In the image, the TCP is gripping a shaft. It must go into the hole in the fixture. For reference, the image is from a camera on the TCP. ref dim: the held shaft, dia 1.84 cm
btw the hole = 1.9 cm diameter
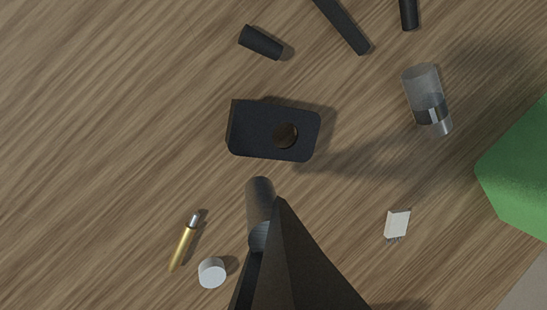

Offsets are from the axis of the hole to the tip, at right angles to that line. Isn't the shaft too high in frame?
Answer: No
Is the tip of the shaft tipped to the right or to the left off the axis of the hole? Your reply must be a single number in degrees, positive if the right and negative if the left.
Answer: 11
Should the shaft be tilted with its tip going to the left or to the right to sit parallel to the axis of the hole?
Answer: left
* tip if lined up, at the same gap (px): (297, 144)
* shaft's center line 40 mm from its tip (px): (265, 222)
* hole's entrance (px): (285, 135)
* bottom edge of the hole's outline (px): (285, 149)
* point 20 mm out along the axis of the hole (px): (296, 144)
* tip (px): (259, 189)
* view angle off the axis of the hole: 26 degrees
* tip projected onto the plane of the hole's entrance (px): (251, 176)
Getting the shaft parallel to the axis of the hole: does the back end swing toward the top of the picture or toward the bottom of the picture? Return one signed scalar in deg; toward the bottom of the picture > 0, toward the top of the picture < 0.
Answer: 3
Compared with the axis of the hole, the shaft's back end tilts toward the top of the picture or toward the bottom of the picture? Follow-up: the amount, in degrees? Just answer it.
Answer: up, 3 degrees
